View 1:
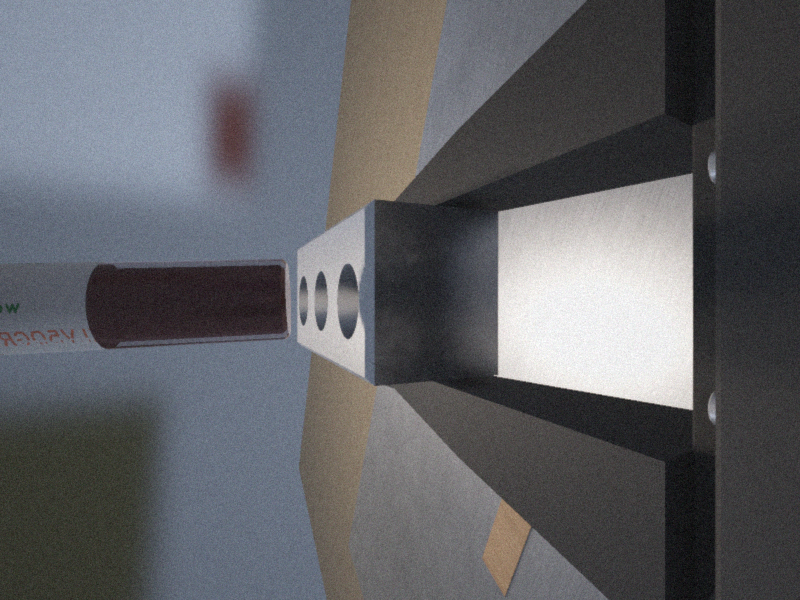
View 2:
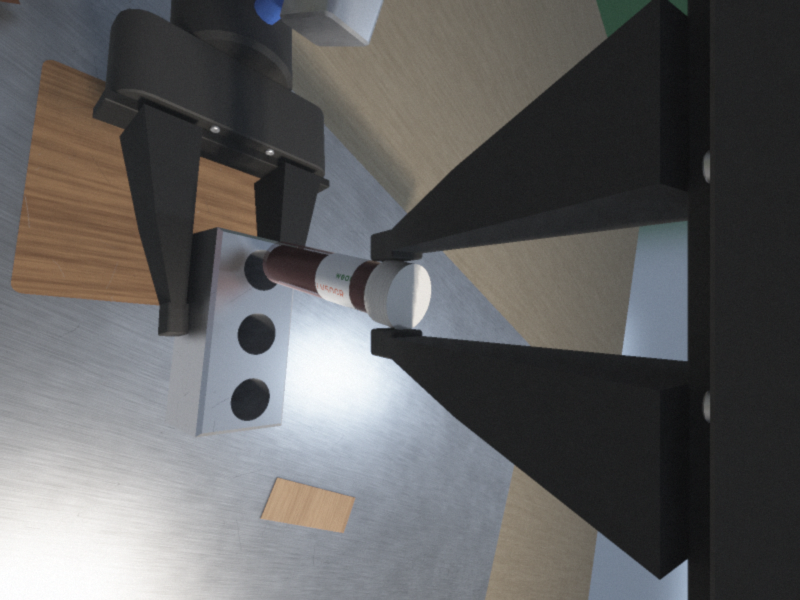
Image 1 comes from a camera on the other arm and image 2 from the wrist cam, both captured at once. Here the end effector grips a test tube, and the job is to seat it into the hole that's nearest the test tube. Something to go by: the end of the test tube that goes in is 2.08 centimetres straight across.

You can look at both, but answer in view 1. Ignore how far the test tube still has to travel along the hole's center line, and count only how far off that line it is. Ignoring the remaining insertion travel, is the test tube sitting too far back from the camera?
No.

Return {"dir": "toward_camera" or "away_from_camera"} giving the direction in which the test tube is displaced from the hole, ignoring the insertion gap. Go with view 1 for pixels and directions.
{"dir": "toward_camera"}

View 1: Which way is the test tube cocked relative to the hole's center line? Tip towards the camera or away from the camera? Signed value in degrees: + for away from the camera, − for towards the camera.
-12

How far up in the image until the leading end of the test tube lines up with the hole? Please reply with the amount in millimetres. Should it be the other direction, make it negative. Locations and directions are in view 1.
-1

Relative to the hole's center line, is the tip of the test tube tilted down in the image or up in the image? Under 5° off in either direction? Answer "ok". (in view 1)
ok

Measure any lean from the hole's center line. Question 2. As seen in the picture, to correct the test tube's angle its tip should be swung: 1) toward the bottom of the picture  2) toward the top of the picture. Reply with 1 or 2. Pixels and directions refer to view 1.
1
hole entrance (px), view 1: (347, 301)
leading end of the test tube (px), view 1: (288, 299)
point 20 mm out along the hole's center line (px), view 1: (273, 301)
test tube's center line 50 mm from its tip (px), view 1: (69, 307)
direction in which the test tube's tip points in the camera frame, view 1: [0.98, -0.04, 0.19]
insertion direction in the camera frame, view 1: [0.92, 0.00, 0.40]
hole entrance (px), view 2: (263, 270)
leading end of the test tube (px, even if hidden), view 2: (280, 262)
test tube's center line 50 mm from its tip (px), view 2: (347, 280)
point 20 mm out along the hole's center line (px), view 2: (285, 268)
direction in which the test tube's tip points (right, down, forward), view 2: [-0.74, -0.21, 0.63]
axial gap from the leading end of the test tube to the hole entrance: 17 mm
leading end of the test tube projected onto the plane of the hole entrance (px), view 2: (262, 264)
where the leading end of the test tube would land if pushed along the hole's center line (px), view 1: (350, 299)
